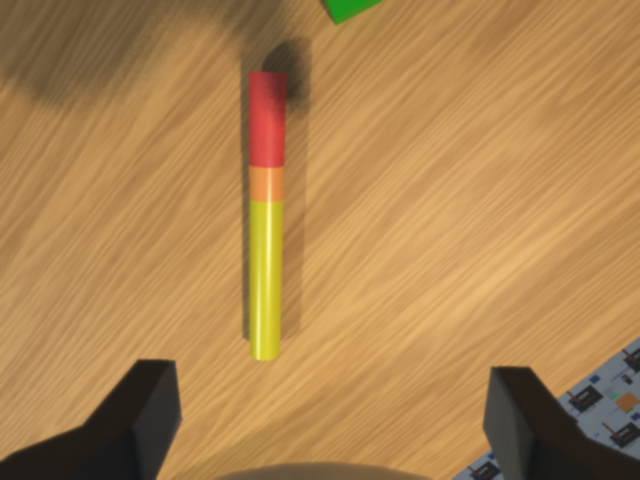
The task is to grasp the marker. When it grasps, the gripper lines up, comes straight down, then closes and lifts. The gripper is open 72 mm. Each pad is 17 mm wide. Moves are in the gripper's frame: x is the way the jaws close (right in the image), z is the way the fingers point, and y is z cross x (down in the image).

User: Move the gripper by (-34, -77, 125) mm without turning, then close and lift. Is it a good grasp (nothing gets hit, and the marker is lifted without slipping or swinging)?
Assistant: Yes

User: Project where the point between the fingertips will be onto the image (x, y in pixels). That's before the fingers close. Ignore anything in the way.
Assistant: (257, 61)

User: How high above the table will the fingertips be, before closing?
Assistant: 4 mm

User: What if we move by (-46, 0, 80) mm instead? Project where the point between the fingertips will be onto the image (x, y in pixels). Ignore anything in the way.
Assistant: (217, 262)

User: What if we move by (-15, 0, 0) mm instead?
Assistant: (267, 392)

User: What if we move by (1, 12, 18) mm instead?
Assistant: (335, 387)

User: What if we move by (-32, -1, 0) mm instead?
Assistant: (197, 385)

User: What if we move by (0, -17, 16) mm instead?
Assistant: (332, 298)

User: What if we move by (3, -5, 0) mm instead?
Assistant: (343, 377)

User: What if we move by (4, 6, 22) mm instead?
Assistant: (346, 359)
